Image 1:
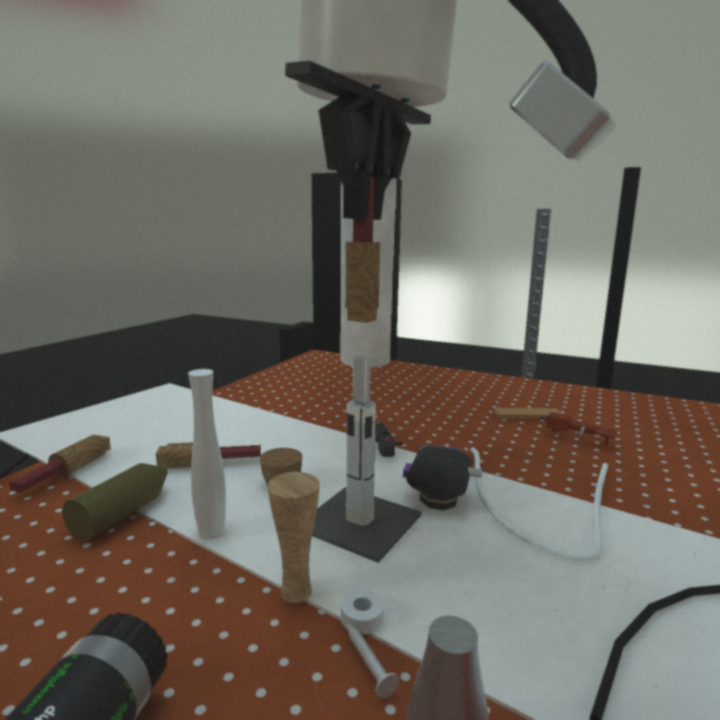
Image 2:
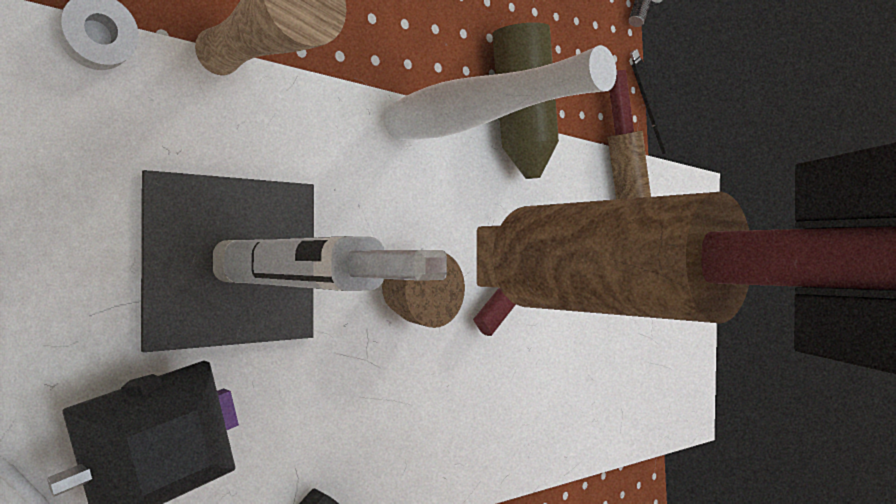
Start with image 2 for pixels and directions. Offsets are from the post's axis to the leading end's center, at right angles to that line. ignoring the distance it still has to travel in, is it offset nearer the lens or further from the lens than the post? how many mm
nearer the lens, 0.9 mm
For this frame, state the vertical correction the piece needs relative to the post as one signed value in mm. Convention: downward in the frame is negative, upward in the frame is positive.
-2.1 mm
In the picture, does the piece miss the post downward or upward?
It misses upward in the picture.
